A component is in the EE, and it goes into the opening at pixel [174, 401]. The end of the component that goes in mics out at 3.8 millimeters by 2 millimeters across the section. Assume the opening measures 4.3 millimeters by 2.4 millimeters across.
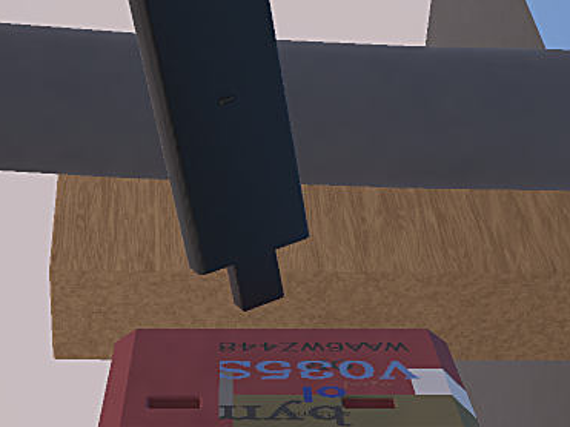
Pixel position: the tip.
(259, 300)

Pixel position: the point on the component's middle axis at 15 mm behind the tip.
(225, 129)

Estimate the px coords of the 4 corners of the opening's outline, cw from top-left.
(148, 396), (200, 396), (199, 407), (147, 407)

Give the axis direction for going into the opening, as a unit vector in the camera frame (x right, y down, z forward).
[0.00, 0.95, 0.30]

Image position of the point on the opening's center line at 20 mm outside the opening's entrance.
(171, 164)

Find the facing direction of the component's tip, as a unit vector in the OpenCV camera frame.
[0.18, 0.89, 0.41]

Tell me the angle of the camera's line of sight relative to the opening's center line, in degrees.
67 degrees

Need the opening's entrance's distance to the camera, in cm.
12.4 cm

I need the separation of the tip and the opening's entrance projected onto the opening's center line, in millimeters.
8 mm

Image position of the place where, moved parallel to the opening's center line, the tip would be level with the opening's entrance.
(258, 393)

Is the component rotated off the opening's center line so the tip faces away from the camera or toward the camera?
away

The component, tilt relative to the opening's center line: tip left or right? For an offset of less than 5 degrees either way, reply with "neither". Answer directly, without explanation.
right

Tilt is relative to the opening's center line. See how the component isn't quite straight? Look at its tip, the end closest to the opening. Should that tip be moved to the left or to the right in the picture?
Left

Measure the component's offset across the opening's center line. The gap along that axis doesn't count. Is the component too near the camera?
No

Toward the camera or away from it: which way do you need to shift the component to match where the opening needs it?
Toward

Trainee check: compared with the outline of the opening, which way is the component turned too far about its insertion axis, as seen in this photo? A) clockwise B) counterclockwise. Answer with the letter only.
B

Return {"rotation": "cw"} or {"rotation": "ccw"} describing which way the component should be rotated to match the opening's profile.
{"rotation": "cw"}

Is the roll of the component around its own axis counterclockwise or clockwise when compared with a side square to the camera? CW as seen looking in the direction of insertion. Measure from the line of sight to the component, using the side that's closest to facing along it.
counterclockwise

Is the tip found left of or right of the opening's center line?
right

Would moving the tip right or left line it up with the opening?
left
